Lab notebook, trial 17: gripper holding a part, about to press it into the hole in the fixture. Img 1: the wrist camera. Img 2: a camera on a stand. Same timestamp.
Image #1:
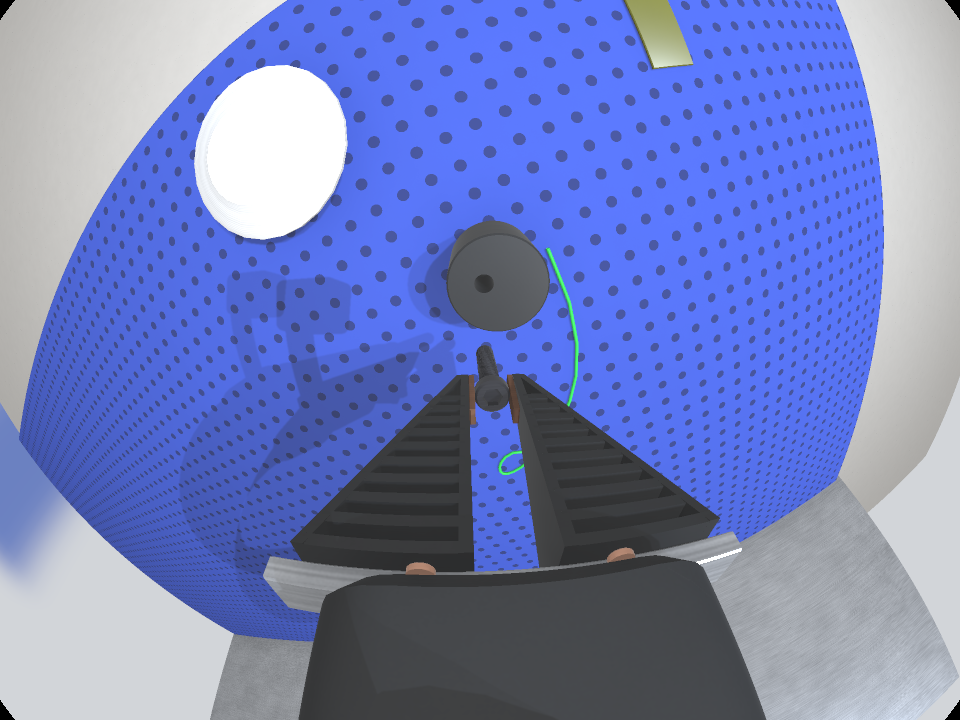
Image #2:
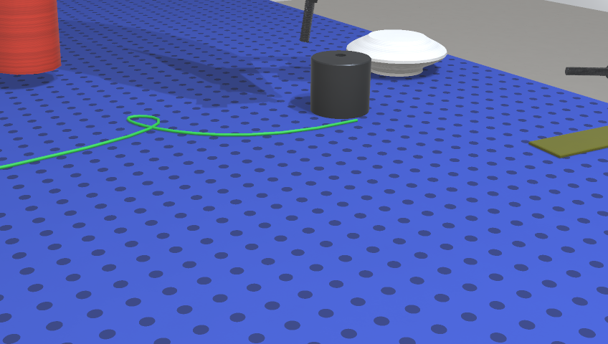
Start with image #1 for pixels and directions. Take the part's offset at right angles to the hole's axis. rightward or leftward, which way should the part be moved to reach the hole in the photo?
rightward
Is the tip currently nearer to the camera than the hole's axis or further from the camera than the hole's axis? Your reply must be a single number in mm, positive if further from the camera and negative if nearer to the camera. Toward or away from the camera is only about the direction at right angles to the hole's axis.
29
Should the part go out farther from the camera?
No
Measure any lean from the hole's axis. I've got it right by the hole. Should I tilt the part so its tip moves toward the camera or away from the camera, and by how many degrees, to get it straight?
Tip toward the camera, 8°
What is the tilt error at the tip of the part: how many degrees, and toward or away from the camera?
8° away from the camera
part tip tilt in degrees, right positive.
-2
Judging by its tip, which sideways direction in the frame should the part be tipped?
Right
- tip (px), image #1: (484, 352)
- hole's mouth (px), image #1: (484, 283)
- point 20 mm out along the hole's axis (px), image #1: (486, 298)
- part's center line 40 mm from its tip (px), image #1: (491, 391)
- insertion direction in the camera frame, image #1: [-0.03, -0.49, 0.87]
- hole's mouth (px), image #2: (340, 55)
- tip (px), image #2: (304, 41)
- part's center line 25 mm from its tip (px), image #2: (308, 9)
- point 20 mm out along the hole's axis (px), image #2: (341, 30)
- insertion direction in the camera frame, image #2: [-0.01, 0.92, 0.39]
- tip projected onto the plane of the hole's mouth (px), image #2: (304, 55)
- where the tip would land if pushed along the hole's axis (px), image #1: (483, 341)
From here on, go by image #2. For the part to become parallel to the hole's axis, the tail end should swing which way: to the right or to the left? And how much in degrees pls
left, 8°
